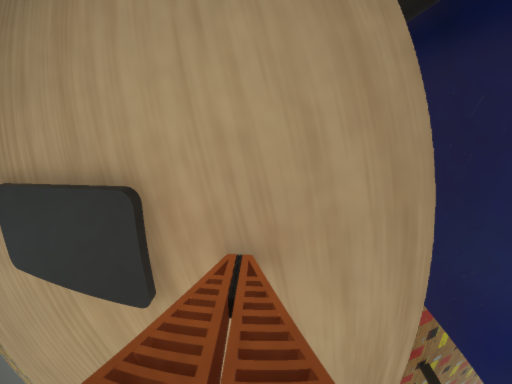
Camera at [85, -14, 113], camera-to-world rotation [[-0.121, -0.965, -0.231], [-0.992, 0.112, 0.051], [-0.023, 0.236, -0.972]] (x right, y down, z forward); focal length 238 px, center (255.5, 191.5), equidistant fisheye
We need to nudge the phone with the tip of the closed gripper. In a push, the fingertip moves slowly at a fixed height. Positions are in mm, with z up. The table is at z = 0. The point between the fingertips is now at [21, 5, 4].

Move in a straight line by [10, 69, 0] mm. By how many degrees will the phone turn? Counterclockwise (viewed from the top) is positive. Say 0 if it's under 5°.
0
